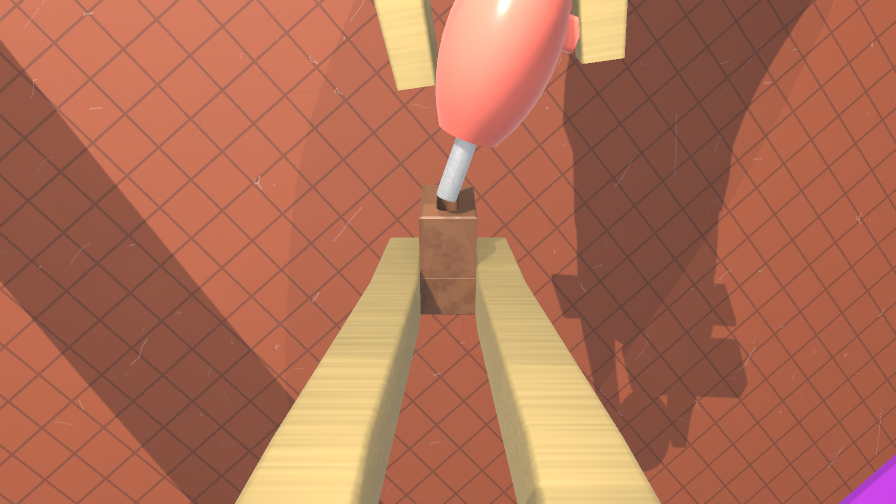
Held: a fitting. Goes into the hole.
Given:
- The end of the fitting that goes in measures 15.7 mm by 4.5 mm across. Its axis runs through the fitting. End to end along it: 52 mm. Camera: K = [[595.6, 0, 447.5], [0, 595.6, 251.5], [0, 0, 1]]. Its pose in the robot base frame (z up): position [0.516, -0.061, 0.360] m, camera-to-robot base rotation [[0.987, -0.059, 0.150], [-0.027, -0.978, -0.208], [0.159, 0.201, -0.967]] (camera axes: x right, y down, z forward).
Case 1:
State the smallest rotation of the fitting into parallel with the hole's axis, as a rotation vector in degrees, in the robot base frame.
[0, -4, 19]
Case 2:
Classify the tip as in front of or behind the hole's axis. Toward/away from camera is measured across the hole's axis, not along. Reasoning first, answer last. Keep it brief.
Tip at [447, 192], hole at [448, 199]
Gap along the axis ≈ 3.6 mm
Pushed straight in, it lands at [447, 207]
Its miss has a component of 8.0 px toward the viewer
Scale that way ≈ 1.42 px/mm
Offset = 8.0 / 1.42 = 5.6 mm
Answer: in front
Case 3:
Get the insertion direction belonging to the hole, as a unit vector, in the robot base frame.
[0.01, -0.98, -0.20]
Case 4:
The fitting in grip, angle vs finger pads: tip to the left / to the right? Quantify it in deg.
left, 28 degrees
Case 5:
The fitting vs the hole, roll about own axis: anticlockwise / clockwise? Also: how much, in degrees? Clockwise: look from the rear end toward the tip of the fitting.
clockwise, 4 degrees
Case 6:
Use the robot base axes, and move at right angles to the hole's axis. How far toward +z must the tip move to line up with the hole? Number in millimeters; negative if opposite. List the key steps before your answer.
Move to the right ≈ 0.1 mm, along [0.99, -0.03, 0.16]
Move away from the viewer ≈ 5.7 mm, along [0.16, 0.20, -0.97]
z: 0.1 × 0.16 + 5.7 × -0.97 = -5.5 mm
Answer: -5.5
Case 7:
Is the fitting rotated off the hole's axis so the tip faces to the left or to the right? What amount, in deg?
left, 19 degrees
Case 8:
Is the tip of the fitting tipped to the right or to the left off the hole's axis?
left
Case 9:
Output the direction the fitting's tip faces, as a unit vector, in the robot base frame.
[-0.33, -0.92, -0.19]
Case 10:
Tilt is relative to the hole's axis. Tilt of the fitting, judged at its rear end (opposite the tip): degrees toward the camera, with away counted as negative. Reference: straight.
-4°
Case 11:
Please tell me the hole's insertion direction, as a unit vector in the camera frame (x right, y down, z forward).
[0.00, 0.92, 0.40]
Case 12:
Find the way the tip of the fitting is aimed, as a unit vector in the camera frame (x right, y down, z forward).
[-0.33, 0.89, 0.32]
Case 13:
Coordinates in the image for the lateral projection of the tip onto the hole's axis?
[448, 184]
